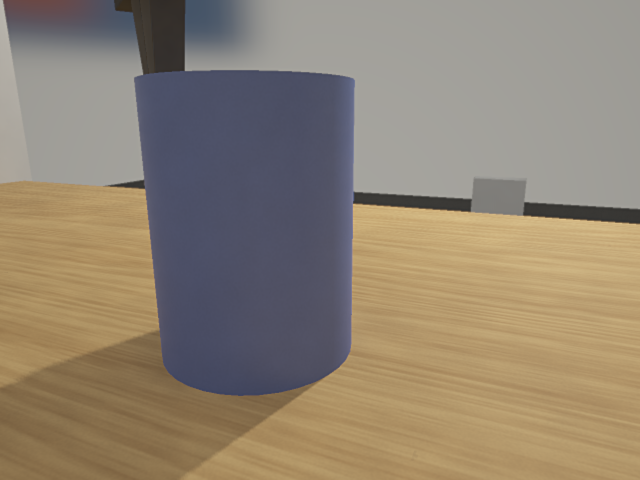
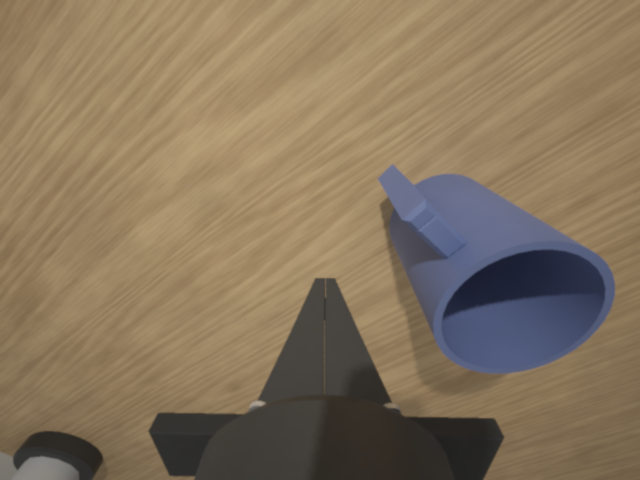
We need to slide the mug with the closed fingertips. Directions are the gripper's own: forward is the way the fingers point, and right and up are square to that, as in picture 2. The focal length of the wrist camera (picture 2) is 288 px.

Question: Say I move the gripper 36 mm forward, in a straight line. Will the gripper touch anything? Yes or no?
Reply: No

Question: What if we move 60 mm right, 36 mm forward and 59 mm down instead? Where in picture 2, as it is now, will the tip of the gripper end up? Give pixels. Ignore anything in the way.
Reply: [404, 321]

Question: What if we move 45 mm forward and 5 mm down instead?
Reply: [325, 252]
